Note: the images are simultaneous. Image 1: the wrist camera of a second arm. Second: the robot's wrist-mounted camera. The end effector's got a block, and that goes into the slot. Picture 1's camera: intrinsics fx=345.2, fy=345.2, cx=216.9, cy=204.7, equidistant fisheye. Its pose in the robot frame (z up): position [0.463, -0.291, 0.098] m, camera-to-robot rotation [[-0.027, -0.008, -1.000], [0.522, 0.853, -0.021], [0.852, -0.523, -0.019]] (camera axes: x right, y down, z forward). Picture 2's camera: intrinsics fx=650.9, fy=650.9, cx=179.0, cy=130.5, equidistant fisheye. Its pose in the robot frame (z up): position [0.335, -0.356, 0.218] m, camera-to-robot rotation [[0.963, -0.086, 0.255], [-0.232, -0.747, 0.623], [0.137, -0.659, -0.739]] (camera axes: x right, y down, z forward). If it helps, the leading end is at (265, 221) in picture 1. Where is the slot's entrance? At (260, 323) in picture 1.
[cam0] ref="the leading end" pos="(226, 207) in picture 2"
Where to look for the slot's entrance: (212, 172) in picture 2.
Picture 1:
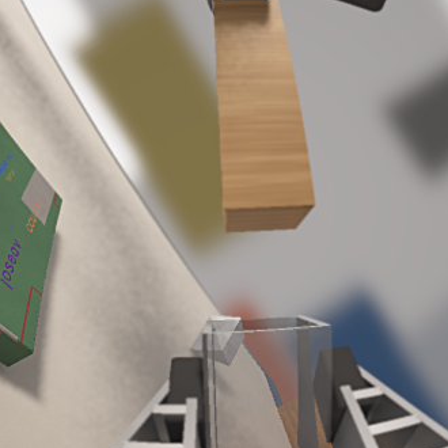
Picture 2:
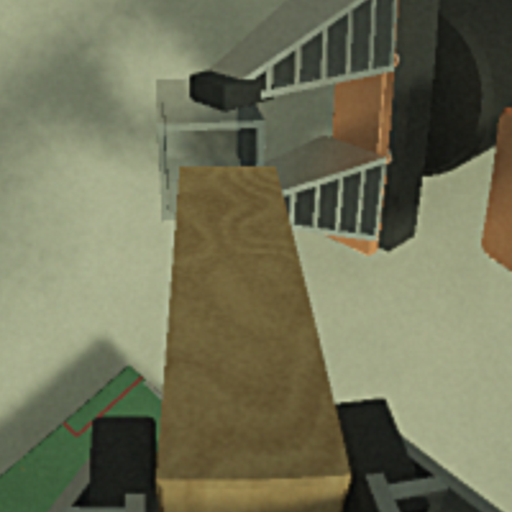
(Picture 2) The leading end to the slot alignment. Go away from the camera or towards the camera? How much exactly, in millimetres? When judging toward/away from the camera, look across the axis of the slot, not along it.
1.9 mm away

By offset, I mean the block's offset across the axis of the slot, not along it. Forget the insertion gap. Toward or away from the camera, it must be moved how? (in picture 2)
Away from the camera

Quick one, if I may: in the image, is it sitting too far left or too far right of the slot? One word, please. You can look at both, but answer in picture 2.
right

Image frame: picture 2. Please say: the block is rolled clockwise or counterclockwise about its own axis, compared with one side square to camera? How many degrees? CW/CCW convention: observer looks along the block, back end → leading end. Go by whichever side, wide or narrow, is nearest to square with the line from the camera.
5° clockwise

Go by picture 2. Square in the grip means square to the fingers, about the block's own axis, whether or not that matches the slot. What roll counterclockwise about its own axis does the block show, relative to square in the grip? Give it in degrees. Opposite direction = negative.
0

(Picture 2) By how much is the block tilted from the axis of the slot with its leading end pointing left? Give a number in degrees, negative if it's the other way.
-4

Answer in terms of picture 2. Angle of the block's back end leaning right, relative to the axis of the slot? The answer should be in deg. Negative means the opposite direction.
-4

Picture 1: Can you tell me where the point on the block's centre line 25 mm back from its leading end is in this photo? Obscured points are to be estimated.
(257, 131)

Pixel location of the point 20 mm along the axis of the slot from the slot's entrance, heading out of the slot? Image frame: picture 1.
(257, 241)

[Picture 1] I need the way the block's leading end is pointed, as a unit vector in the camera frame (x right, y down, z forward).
[0.04, 0.95, -0.31]

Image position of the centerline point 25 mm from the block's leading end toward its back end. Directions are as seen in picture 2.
(231, 269)

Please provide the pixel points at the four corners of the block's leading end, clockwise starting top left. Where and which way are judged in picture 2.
(182, 167), (271, 167), (267, 244), (183, 245)

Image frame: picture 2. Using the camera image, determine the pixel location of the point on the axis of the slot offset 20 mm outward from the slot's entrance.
(220, 207)

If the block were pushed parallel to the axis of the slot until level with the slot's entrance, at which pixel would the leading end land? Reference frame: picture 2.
(215, 164)

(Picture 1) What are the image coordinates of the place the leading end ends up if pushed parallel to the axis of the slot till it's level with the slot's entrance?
(270, 323)

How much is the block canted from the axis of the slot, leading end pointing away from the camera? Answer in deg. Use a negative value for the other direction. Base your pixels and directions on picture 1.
-4

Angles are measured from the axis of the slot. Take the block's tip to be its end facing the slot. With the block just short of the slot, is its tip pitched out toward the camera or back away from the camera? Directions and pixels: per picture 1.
Out toward the camera
